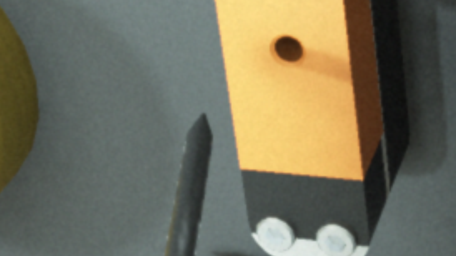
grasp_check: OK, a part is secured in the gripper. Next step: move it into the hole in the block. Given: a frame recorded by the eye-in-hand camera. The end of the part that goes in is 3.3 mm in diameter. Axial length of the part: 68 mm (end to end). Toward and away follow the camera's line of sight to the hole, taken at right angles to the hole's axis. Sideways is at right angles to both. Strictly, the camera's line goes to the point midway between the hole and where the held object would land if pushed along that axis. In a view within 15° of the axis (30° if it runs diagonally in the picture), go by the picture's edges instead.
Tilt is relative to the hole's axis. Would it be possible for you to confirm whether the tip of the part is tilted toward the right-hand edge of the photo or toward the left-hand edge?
It is tilted toward the left-hand edge.
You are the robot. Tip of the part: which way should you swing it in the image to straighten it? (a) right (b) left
a
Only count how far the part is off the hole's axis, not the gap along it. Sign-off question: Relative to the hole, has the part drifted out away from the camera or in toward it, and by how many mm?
Out away from the camera, 2.3 mm
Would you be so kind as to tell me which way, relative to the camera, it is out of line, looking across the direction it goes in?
Away from the camera
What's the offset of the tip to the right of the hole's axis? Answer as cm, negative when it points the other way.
-0.46
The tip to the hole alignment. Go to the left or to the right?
Right
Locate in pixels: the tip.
(203, 114)
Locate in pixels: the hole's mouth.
(287, 51)
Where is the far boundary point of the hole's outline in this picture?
(280, 61)
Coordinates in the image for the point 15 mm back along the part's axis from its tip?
(190, 191)
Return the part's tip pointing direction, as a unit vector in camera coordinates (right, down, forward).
[0.13, -0.41, 0.90]
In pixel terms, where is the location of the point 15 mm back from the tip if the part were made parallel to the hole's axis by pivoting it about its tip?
(157, 183)
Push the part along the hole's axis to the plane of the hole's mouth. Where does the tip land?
(251, 44)
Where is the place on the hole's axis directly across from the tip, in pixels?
(243, 122)
